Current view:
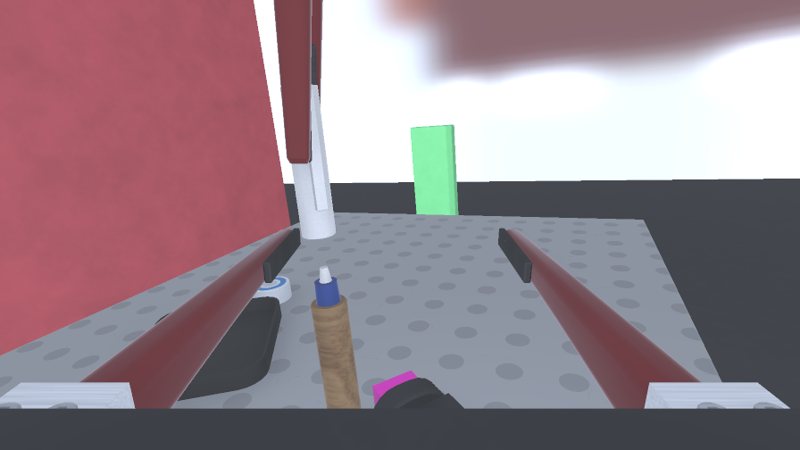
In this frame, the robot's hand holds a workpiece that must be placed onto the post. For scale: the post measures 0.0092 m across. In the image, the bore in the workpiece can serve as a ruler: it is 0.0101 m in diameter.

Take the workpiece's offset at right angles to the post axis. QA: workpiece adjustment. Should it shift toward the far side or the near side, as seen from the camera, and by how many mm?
Near side, 4.7 mm
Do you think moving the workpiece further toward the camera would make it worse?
No
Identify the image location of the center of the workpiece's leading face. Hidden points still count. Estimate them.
[319, 234]
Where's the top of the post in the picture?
[323, 267]
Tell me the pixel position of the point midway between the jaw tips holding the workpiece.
[304, 159]
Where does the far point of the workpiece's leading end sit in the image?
[318, 230]
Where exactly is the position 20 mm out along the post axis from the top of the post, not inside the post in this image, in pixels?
[315, 214]
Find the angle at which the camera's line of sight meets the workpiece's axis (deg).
75
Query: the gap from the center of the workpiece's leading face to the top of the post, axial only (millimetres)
11.1
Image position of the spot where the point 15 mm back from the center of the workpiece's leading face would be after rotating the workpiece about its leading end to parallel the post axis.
[313, 195]
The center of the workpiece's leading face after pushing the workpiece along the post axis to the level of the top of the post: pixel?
[323, 262]
